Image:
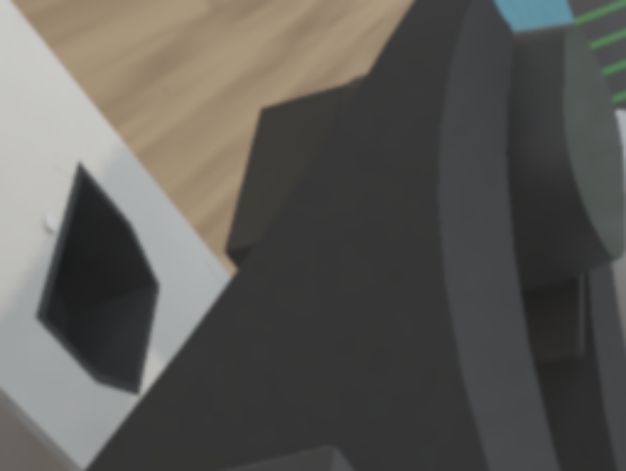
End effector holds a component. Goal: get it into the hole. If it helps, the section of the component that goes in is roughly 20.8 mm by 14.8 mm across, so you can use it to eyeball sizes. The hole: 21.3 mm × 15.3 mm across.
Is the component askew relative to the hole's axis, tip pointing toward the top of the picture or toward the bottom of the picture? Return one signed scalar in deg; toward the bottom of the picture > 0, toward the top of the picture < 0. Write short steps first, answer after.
Tip at (275, 224)
30 mm back along its center line: (543, 151)
If it were straight, that would be at (538, 123)
The difference has a component of 27.8 px toward the bottom of the picture
At about 9.9 px/mm, that's 27.8 / 9.9 = 2.8 mm
Its rear end leans asin(2.8 / 30) = 5° that way, so its tip points toward the top of the picture
So: -5
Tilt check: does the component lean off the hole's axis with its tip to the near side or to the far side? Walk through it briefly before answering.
Tip at (275, 224)
30 mm back along its center line: (543, 151)
If it were straight, that would be at (538, 123)
The difference has a component of 3.9 px to the near side
At about 1.99 px/mm, that's 3.9 / 1.99 = 2.0 mm
Its rear end leans asin(2.0 / 30) = 4° that way, so its tip points to the far side
So: Far side
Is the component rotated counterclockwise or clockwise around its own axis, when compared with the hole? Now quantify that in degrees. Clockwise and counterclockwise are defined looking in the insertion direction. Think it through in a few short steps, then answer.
Across its tip, its midline runs from (241, 176) to (307, 269)
Matched to the hole, that would run from (241, 175) to (307, 270)
So it's rolled about 1° counterclockwise
So: Counterclockwise, 1°
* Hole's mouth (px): (105, 288)
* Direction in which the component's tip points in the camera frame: [-0.94, 0.27, 0.20]
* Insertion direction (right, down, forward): [-0.92, 0.36, 0.13]
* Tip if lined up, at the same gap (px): (274, 223)
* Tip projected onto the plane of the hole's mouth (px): (106, 289)
